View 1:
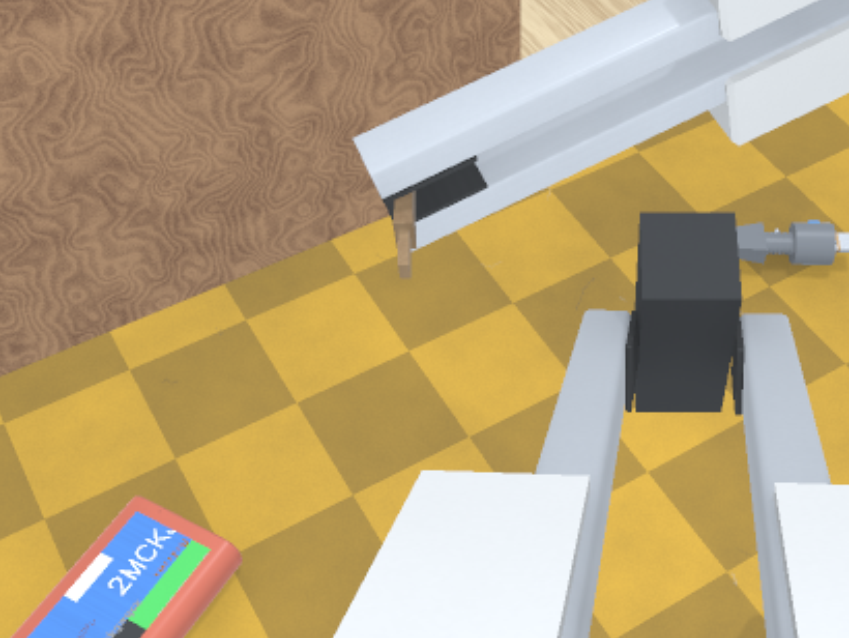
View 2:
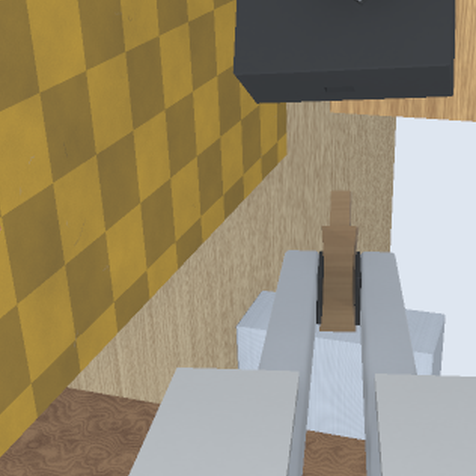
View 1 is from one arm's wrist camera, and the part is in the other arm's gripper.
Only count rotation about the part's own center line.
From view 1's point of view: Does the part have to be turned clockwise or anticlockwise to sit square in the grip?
anticlockwise
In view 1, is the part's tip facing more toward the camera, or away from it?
toward
